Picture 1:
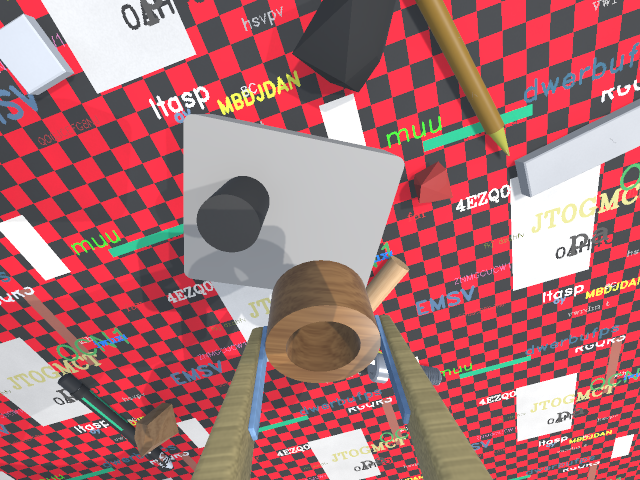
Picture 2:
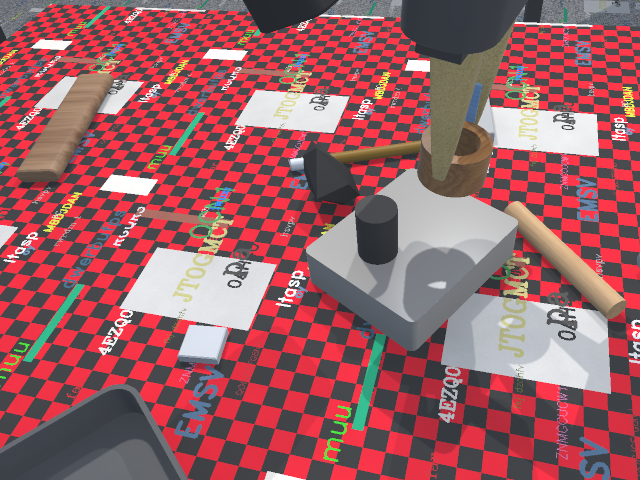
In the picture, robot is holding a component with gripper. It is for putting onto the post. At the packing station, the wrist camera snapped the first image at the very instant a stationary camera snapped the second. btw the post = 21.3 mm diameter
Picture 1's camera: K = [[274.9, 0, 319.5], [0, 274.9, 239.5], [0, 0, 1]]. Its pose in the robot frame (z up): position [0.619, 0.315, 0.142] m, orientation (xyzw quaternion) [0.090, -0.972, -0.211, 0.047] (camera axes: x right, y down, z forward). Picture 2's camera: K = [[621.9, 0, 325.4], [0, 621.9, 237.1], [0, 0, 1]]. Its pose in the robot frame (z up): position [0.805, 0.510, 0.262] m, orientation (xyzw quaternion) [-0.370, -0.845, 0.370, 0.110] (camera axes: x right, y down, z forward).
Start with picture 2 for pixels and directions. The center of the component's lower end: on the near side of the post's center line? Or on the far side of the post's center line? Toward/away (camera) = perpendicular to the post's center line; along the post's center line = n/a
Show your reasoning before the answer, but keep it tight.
Picture 2: leading end at (451, 174), post at (376, 208)
Picture 1: leading end at (319, 298), post at (228, 224)
Let g be the gap along the axis, d the offset away from picture 2's camera, and s the offset to the right in picture 2
s ≈ 36.5 mm
In picture 2 it looks 15.2 mm out along the axis: 0.74 g + 0.67 d - 0.05 s = 15.2
In picture 1 it looks 5.4 mm out along the axis: 0.44 g - 0.81 d + 0.38 s = 5.4
Solving: g = 9.1 mm, d = 15.4 mm
=> Far side
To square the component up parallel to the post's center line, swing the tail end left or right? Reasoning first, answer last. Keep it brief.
Leading end at (451, 174)
10 mm back along its center line: (454, 159)
If it were straight, that would be at (452, 158)
The difference has a component of 1.8 px right
At about 2.11 px/mm, that's 1.8 / 2.11 = 0.9 mm
Its tail end leans asin(0.9 / 10) = 5° that way, so its leading end points left
=> Left
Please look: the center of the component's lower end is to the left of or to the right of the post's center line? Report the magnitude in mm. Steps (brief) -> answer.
Leading end at (451, 174), post at (376, 208)
Gap along the axis ≈ 9.1 mm
Pushed straight on, it lands at (450, 188)
Its miss has a component of 73.7 px right
Scale that way ≈ 2.02 px/mm
Offset = 73.7 / 2.02 = 36.5 mm
=> Right, 36.5 mm
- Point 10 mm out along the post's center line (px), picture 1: (220, 236)
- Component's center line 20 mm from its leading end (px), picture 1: (323, 345)
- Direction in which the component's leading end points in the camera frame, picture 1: [-0.06, -0.50, 0.86]
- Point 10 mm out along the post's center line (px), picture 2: (375, 193)
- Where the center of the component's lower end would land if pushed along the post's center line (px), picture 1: (318, 284)
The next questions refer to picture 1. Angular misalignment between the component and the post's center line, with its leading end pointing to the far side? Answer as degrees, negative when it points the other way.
-5
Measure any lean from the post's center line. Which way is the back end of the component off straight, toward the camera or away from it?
Away from the camera, by 5°.
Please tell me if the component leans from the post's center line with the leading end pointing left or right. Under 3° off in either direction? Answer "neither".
neither
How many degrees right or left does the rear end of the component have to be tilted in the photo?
2° left.
